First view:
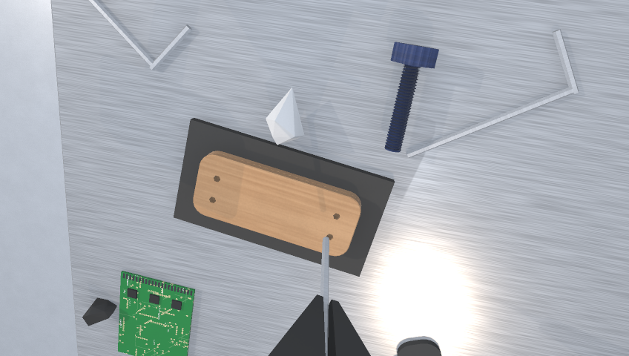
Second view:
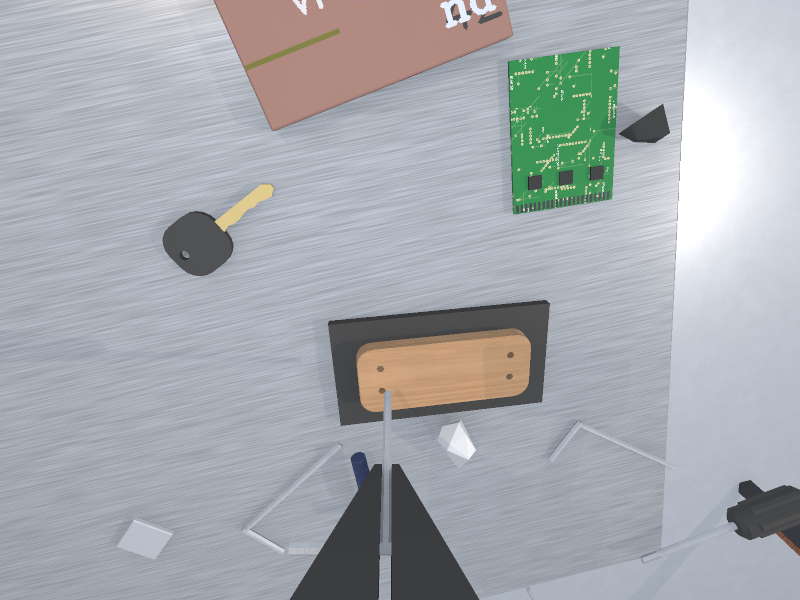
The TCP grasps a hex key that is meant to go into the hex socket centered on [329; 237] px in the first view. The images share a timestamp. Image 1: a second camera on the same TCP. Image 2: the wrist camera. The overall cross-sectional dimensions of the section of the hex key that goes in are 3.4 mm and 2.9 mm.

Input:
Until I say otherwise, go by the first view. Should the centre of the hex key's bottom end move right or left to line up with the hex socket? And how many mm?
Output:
Right, 1.6 mm

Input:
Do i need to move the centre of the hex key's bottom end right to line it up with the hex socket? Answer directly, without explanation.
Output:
Yes

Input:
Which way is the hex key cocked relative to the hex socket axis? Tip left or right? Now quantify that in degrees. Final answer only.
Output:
Left, 6 deg

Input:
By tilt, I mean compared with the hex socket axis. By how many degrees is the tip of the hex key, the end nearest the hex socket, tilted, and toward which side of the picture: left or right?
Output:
6° to the left

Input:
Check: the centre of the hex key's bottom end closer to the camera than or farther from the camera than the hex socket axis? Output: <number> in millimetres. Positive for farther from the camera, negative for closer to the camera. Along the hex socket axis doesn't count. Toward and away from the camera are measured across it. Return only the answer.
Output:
-5.0

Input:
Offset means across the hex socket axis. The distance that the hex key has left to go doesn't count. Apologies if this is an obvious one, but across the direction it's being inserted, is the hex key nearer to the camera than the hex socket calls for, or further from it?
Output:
nearer

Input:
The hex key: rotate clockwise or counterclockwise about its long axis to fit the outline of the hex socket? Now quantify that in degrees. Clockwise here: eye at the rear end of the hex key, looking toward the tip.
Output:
Unclear from this view: somewhere between 13 deg clockwise and 25 deg counterclockwise. I'd look again from closer, or from another side.

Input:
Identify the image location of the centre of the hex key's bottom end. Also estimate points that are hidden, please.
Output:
(325, 239)

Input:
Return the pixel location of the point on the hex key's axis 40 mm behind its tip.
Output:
(324, 290)

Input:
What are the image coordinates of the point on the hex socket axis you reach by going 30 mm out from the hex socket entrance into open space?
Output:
(322, 268)

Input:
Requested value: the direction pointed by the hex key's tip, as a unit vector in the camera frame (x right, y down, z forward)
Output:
[0.04, -0.35, 0.94]

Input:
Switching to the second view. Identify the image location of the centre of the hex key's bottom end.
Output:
(387, 392)

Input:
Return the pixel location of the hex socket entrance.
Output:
(380, 369)

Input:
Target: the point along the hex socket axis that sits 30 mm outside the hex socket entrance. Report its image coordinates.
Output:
(386, 407)

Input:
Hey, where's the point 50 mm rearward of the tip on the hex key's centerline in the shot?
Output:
(386, 477)

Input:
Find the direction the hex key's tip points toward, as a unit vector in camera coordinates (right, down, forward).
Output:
[-0.02, -0.37, 0.93]

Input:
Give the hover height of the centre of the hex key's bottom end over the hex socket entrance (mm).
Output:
12.7 mm

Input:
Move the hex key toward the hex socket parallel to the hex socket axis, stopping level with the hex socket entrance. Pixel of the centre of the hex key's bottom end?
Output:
(385, 377)

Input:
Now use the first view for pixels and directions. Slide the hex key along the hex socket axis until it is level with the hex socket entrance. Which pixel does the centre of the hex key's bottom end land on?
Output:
(328, 227)
